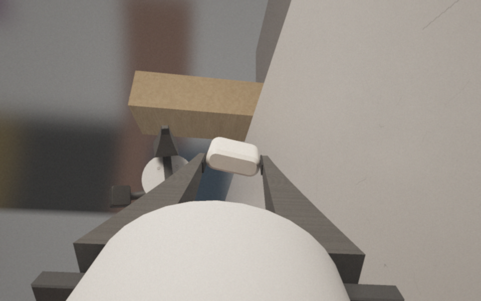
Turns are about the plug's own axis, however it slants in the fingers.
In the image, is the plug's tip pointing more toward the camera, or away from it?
away
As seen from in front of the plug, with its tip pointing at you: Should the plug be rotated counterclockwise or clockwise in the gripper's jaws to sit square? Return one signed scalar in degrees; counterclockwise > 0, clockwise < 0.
-11
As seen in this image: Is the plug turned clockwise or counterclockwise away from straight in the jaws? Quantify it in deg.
11 deg clockwise
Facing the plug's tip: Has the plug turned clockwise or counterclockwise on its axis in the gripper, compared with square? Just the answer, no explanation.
counterclockwise
